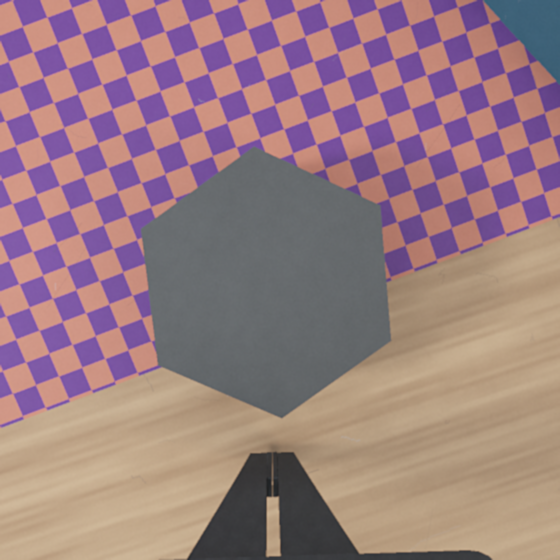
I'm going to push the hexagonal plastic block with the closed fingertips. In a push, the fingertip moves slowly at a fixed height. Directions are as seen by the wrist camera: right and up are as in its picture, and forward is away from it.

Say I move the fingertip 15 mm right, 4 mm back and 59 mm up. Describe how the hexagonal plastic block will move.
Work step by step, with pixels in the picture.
The push goes from (272, 460) to (312, 307).
In the picture, it goes mostly up.
The center of mass is at (268, 280).
The push's line passes right of the center of mass.
Pushing up, right of the center of mass, turns it counterclockwise.
Answer: It slides, and turns counterclockwise by about 20° (seen from above).
